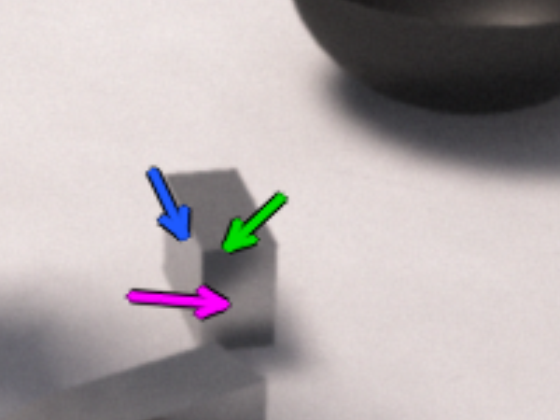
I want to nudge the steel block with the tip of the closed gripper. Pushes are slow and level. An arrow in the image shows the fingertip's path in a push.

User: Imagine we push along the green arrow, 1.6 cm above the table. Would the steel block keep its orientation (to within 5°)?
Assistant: No.
